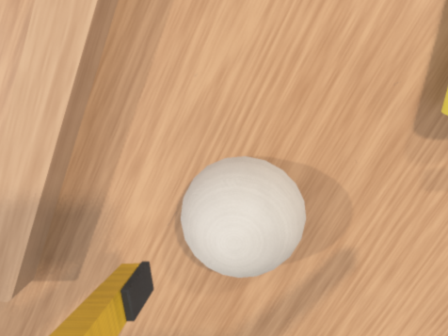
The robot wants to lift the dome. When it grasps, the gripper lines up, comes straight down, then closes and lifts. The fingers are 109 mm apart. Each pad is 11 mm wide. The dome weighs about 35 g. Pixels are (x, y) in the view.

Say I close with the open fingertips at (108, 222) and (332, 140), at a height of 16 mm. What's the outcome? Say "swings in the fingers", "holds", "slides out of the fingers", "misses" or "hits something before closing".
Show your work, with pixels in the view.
Way in: clear.
The fingers overlap it by 7 mm from their tips.
They meet a corner or a slope.
That's too steep for friction to hold.
Answer: slides out of the fingers
